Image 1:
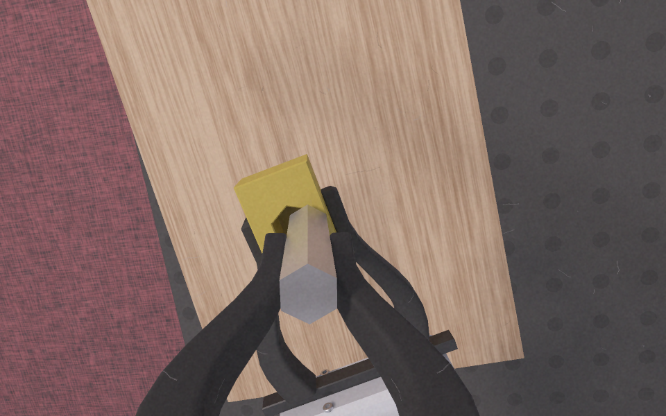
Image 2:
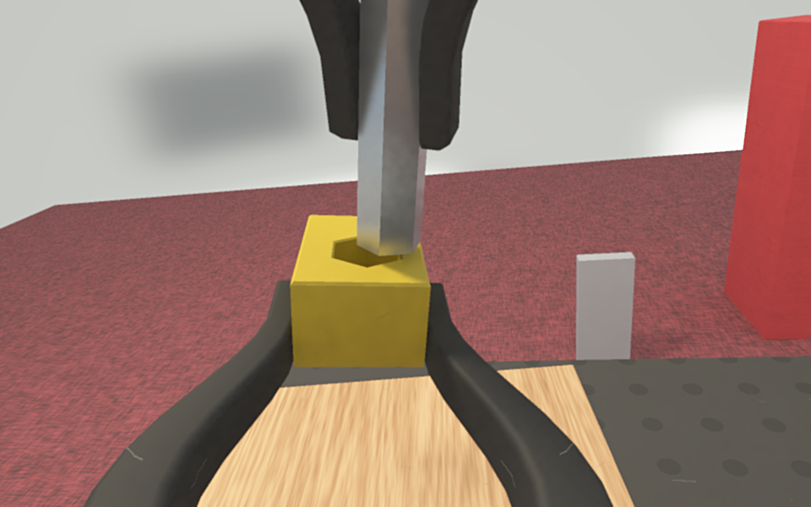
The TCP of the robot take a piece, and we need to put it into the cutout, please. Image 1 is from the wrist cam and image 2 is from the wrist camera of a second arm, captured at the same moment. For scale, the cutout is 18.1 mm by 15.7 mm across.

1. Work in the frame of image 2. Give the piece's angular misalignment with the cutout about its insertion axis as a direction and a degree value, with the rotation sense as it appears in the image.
clockwise 19 deg
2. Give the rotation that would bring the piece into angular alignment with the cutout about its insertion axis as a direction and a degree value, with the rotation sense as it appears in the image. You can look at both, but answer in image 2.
anticlockwise 19 deg
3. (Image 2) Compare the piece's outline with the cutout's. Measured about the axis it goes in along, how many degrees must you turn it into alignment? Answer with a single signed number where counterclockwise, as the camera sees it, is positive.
+19 degrees
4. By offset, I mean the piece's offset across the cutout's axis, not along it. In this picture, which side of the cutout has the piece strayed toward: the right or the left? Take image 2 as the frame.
It has strayed toward the right.
